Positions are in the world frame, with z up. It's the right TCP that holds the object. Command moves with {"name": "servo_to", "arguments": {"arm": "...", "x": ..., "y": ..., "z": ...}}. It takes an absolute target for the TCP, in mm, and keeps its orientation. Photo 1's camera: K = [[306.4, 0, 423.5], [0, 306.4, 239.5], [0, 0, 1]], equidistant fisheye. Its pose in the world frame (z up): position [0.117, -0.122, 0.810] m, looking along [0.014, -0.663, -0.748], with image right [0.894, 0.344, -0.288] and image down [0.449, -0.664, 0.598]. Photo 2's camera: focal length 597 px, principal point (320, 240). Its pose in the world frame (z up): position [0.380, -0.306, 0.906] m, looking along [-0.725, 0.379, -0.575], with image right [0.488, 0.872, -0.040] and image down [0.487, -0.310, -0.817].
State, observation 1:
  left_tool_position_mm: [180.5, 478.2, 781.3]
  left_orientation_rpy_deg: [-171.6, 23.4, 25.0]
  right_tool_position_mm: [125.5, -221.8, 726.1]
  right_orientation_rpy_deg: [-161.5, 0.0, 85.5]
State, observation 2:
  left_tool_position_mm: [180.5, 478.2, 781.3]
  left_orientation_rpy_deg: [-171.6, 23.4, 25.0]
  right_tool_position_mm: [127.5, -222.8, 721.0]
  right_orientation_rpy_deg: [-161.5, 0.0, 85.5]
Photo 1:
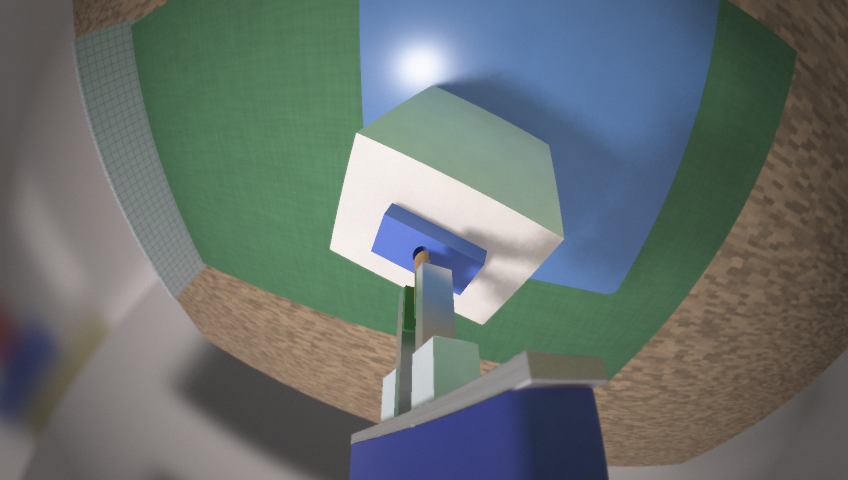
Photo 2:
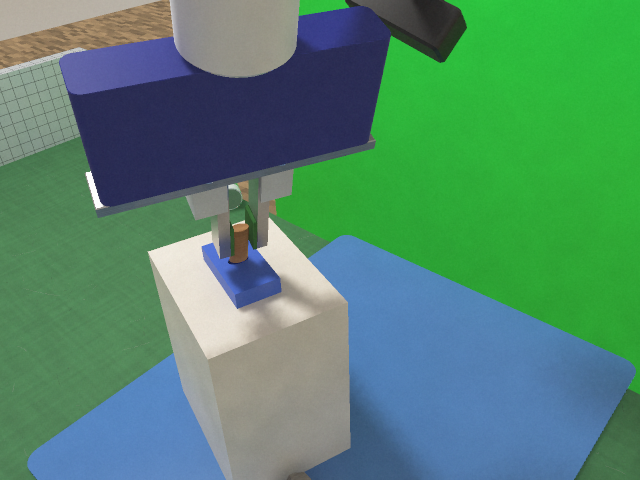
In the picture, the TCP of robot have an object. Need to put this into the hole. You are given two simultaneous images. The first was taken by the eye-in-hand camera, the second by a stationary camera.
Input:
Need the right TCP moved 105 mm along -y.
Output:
{"name": "servo_to", "arguments": {"arm": "right", "x": 127.5, "y": -327.8, "z": 721.0}}
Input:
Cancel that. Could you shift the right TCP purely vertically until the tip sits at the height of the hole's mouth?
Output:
{"name": "servo_to", "arguments": {"arm": "right", "x": 127.5, "y": -222.8, "z": 720.0}}
